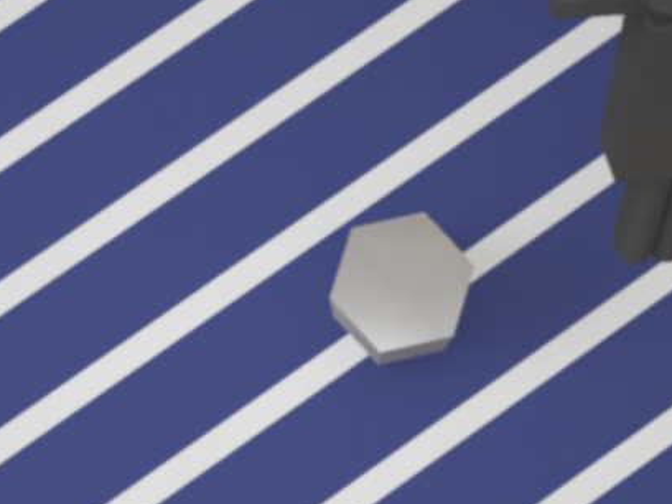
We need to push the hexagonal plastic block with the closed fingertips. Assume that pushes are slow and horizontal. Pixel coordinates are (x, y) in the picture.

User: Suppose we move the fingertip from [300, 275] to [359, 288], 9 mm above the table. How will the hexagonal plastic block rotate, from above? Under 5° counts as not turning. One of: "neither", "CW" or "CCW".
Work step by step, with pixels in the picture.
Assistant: In the picture, it goes mostly right.
The center of mass is at [400, 292]. Projected to the push's height, it's at [398, 298].
The push's line passes through the center of mass.
Pushing right, through the center of mass, slides it with almost no turn.
Answer: neither
